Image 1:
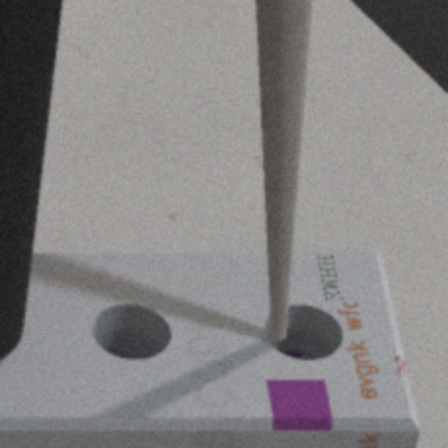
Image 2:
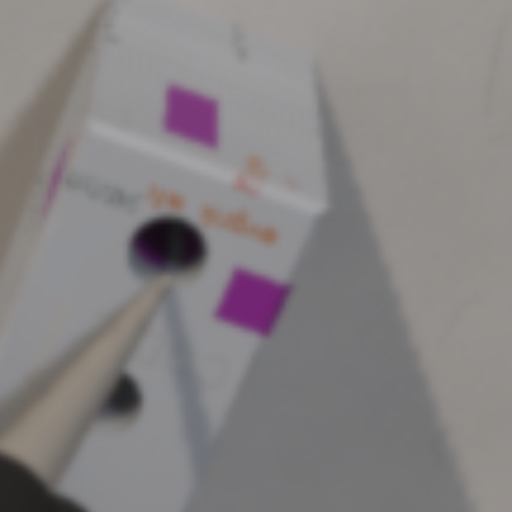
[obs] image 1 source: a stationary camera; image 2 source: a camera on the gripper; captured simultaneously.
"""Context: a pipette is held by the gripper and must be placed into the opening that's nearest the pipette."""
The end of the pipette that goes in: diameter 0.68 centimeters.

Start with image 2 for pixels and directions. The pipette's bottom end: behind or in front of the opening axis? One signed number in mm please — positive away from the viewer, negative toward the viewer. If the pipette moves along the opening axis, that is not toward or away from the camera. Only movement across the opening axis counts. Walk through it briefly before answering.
Image 2: tip at (165, 281), opening at (167, 253)
Image 1: tip at (278, 336), opening at (303, 332)
Let g be the gap along the axis, d the offset away from image 2's camera, and s the offset to the right in image 2
s ≈ 0.0 mm
In image 2 it looks 2.6 mm out along the axis: 0.31 g + 0.95 d = 2.6
In image 1 it looks -0.8 mm out along the axis: 0.72 g - 0.38 d - 0.58 s = -0.8
Solving: g = 0.3 mm, d = 2.6 mm
Final answer: +2.6
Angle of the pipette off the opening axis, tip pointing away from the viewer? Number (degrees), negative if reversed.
-2
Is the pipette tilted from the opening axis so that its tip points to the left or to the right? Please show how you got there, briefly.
Tip at (165, 281)
30 mm back along its center line: (76, 399)
If it were straight, that would be at (155, 398)
The difference has a component of 79.5 px to the left
At about 12.22 px/mm, that's 79.5 / 12.22 = 6.5 mm
Its back end leans asin(6.5 / 30) = 13° that way, so its tip points to the right
Final answer: right
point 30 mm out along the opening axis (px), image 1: (352, 89)
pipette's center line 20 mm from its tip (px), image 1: (281, 151)
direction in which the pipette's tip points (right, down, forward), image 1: [0.09, 0.82, 0.56]
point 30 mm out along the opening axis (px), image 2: (158, 368)
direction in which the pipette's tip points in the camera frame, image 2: [0.41, -0.38, 0.83]
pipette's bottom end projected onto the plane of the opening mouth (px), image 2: (165, 280)
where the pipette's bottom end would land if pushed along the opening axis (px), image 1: (278, 338)
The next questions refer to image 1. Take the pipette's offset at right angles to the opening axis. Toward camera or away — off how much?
1.5 mm toward the camera.
